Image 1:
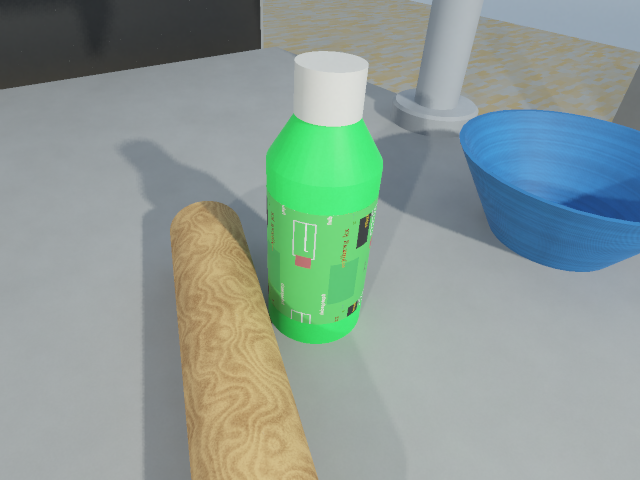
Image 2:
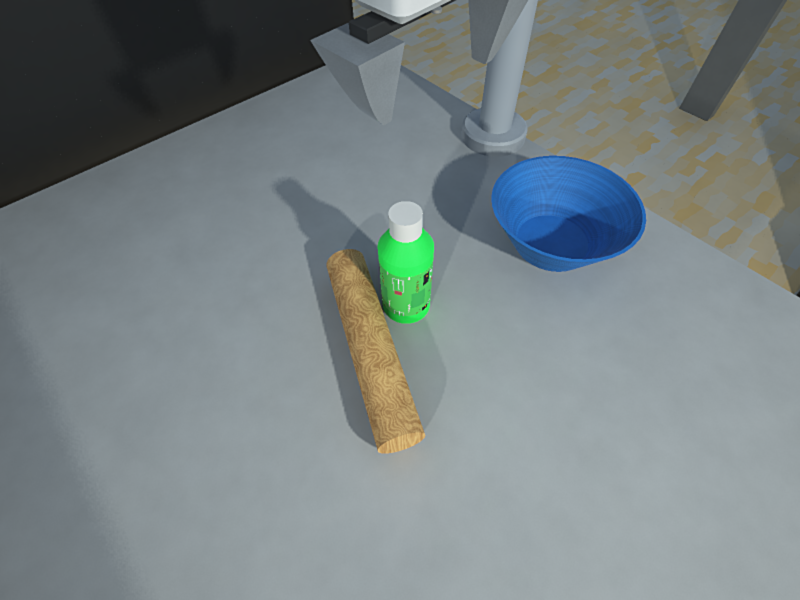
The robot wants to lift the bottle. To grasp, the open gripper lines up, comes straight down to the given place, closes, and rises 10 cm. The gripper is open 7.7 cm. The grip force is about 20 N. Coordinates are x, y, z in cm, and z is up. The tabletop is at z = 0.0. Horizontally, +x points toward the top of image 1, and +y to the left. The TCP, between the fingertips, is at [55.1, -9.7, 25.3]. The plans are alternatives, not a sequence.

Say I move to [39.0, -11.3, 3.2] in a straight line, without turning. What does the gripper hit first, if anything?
Nothing

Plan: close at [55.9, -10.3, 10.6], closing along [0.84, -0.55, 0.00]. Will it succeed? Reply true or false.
false

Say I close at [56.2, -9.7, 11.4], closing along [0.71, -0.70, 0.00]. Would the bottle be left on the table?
Yes

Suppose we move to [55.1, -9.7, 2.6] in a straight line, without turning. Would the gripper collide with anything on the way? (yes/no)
yes

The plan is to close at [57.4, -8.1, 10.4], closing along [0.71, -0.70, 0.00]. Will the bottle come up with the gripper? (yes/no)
yes

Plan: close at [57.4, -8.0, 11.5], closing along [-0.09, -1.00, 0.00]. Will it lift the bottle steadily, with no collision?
Yes.
